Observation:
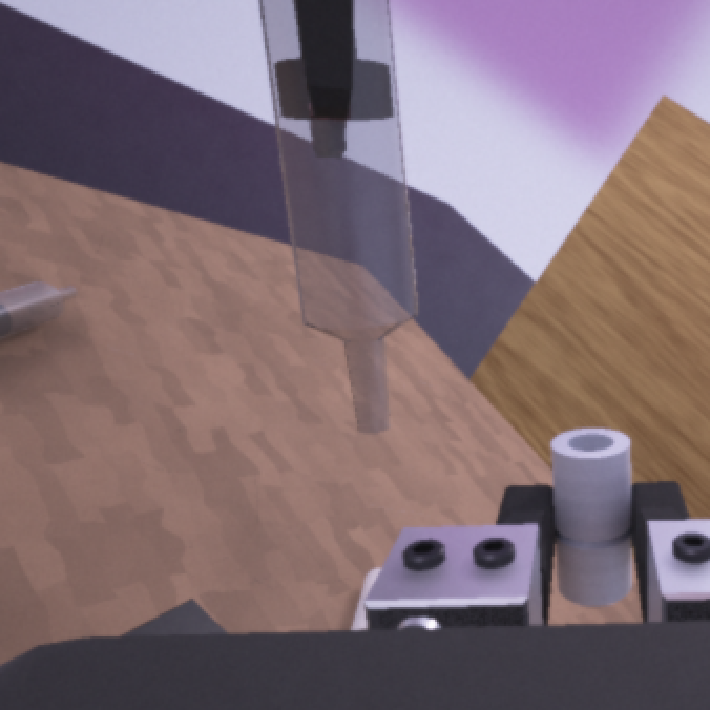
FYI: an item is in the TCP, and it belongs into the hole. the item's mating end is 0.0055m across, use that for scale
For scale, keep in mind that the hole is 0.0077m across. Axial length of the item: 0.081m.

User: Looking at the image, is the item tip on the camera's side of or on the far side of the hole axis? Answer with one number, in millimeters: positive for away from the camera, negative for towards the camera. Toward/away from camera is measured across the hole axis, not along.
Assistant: -6.2
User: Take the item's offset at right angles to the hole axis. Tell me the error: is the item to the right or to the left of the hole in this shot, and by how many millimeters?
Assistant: To the left, 32.6 millimeters
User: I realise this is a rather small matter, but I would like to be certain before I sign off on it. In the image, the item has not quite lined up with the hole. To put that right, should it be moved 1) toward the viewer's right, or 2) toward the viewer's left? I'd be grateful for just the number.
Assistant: 1
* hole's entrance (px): (590, 442)
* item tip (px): (374, 428)
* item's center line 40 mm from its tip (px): (341, 138)
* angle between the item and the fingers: 8.9°
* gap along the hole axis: 7.6 mm
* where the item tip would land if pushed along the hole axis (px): (380, 476)
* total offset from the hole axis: 33.1 mm
